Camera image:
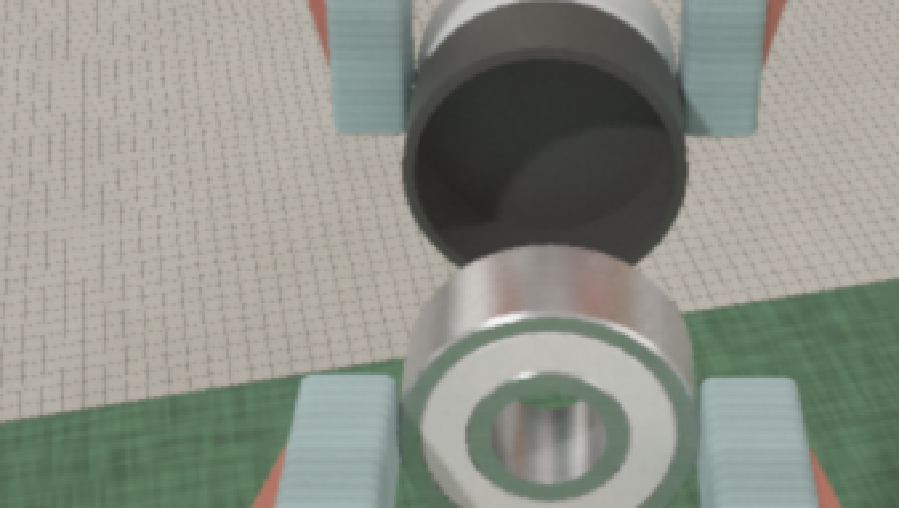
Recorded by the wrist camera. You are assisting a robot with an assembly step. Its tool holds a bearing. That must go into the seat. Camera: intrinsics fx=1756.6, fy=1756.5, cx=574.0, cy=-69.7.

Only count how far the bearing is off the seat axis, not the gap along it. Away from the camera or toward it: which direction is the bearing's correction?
Toward the camera.
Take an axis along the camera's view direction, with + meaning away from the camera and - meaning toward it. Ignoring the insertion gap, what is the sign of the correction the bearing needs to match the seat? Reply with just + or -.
-
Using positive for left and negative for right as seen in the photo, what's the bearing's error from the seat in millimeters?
-0.6 mm
